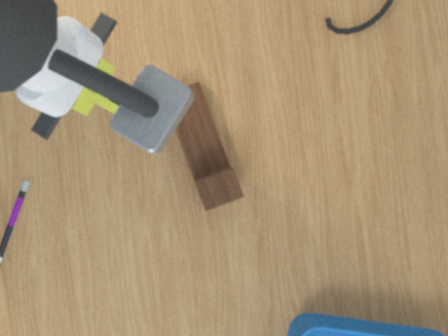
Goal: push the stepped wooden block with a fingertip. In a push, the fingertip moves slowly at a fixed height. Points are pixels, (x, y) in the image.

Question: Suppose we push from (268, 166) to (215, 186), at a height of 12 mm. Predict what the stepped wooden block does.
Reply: It slides, and turns clockwise by about 30° (seen from above).
